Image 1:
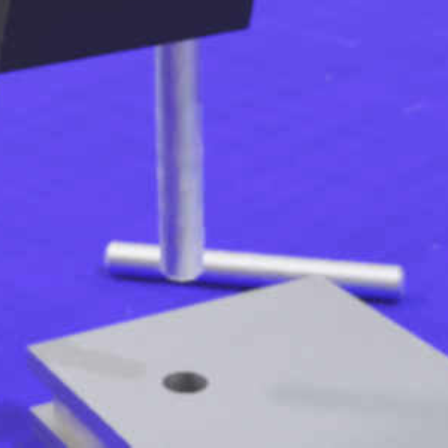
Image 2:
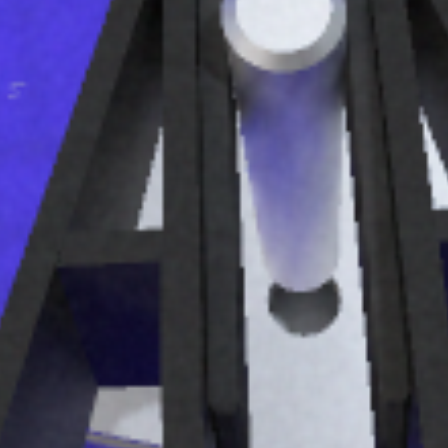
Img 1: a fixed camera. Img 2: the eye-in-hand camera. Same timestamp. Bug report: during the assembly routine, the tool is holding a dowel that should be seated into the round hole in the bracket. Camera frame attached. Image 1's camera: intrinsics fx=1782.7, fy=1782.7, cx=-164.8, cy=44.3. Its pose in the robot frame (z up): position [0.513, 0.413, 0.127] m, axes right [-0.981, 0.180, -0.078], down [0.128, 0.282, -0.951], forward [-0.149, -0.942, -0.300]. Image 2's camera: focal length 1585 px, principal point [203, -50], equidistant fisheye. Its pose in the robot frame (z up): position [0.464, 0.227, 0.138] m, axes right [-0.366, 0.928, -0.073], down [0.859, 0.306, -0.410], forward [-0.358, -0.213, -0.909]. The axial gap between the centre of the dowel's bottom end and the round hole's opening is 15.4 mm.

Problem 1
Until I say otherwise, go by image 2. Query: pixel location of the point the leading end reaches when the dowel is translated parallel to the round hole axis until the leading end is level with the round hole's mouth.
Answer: [303, 299]

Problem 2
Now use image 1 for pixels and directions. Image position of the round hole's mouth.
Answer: [185, 382]

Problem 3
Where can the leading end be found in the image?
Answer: [182, 273]

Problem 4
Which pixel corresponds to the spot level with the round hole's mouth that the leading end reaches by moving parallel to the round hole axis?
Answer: [184, 382]

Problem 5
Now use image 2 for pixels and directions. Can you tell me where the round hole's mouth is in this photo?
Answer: [304, 299]

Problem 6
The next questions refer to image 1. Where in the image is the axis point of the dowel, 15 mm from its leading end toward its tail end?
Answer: [179, 163]

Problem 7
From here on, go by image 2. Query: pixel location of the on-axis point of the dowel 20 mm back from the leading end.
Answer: [295, 176]

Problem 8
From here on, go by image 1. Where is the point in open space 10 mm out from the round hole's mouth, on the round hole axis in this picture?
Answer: [183, 312]

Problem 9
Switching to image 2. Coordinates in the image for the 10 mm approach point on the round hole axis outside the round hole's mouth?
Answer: [302, 272]

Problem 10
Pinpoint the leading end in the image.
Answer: [300, 255]

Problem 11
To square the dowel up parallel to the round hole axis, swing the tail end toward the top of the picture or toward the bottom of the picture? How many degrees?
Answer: 0 deg
